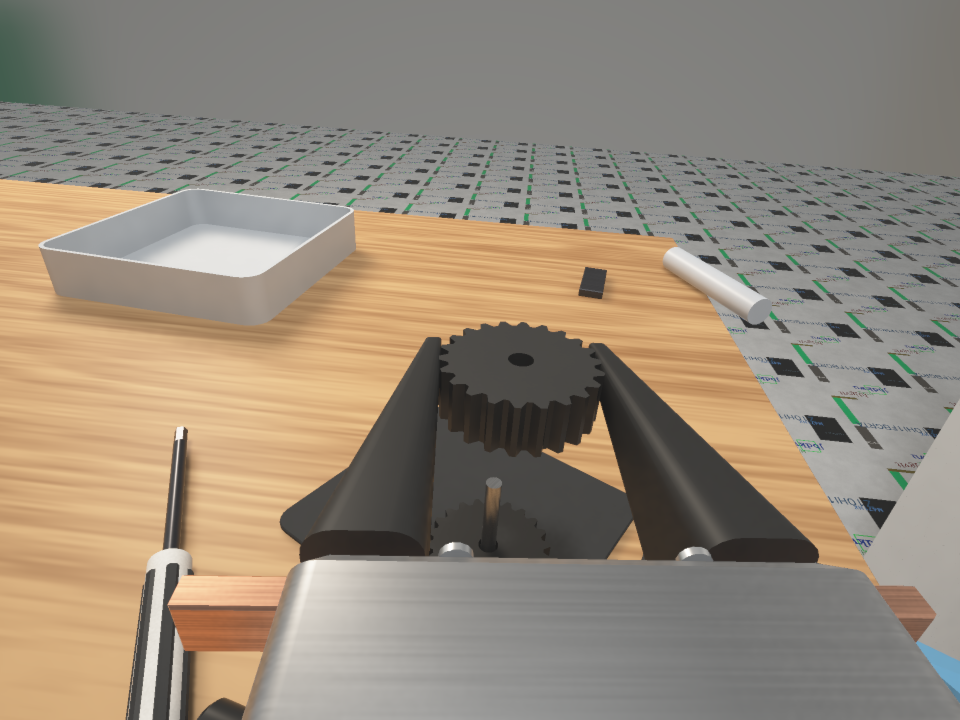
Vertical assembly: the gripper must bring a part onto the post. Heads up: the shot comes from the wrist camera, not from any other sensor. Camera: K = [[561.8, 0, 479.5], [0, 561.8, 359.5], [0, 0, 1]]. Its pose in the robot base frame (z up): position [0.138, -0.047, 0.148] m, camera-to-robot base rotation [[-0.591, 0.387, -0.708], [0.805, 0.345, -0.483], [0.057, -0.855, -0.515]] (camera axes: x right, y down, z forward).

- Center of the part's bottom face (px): (516, 404)
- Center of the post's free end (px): (494, 482)
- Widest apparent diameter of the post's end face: 16 px
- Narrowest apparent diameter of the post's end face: 11 px
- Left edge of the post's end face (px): (486, 481)
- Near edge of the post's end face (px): (493, 488)
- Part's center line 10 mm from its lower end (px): (519, 375)
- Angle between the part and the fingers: 90 degrees
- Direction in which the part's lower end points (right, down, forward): [-0.06, 0.86, 0.52]
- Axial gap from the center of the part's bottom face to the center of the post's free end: 37.0 mm
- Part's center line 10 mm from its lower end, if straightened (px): (519, 375)
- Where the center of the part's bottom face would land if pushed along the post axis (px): (505, 500)
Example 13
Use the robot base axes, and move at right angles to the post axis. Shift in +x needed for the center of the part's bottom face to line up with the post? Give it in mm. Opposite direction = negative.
-4.2
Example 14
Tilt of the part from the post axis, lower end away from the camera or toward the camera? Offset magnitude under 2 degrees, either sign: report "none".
none
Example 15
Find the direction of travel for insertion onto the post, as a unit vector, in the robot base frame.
[0.00, 0.00, -1.00]
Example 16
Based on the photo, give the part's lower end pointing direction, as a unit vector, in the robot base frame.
[0.00, 0.00, -1.00]
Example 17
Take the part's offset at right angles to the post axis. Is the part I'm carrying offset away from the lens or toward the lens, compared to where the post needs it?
It's offset toward the lens.
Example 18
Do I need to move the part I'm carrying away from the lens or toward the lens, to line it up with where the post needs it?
I need to move it away from the lens.
